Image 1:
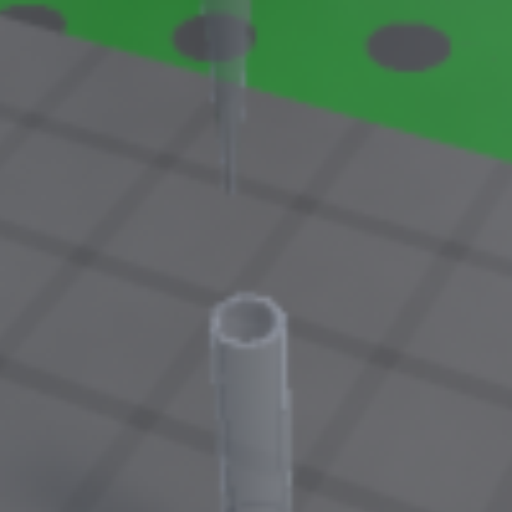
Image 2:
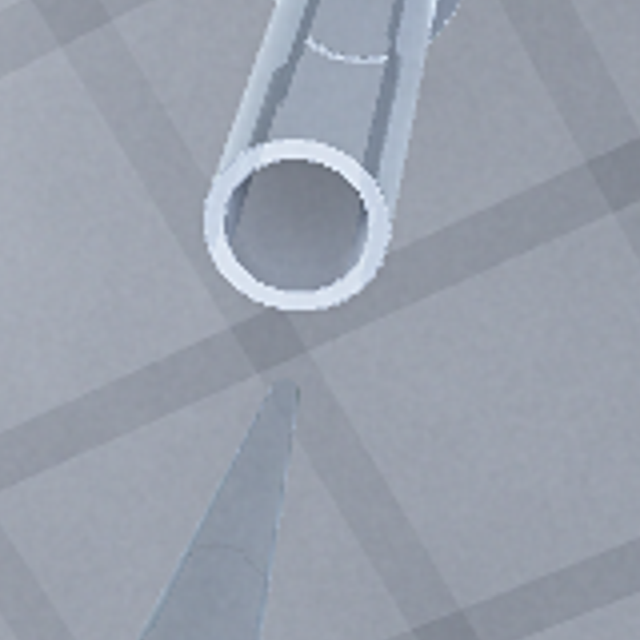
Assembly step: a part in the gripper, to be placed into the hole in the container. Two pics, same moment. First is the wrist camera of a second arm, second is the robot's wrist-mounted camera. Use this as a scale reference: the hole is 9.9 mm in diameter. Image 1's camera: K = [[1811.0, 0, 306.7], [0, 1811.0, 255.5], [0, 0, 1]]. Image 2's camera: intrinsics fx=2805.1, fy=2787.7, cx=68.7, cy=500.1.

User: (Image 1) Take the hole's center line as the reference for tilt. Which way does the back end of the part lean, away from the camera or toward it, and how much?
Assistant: Toward the camera, 2 degrees.

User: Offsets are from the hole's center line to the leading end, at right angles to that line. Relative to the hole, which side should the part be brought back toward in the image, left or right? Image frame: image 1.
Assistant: Right

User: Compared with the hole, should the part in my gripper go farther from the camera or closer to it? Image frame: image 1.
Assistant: It should go closer to the camera.

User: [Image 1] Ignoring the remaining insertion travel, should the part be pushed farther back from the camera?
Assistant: No.
